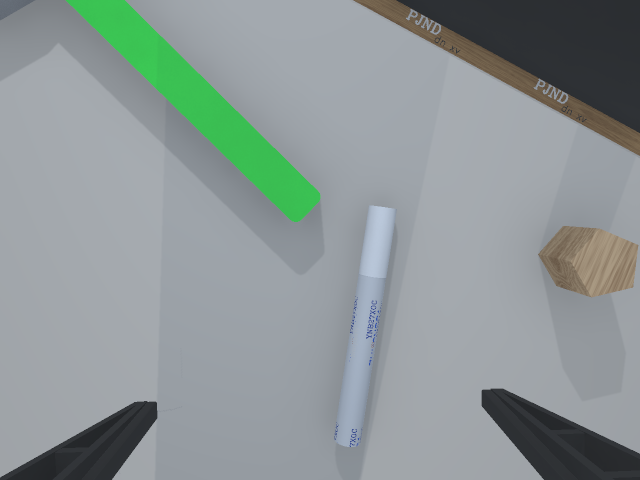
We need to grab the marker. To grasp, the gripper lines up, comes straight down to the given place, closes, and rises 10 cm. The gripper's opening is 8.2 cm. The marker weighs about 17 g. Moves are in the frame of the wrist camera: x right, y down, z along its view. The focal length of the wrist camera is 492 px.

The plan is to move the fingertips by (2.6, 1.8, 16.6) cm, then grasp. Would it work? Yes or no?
Yes

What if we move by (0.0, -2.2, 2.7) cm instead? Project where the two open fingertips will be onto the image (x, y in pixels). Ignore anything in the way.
(186, 307) and (452, 298)

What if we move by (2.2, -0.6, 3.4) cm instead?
(260, 353) and (513, 345)

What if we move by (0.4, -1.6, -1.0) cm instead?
(158, 354) and (510, 341)

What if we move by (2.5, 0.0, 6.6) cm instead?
(279, 350) and (490, 343)

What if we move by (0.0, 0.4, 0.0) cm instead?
(157, 425) and (480, 414)

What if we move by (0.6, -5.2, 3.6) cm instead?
(214, 212) and (464, 204)

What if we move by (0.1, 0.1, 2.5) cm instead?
(190, 383) and (458, 373)
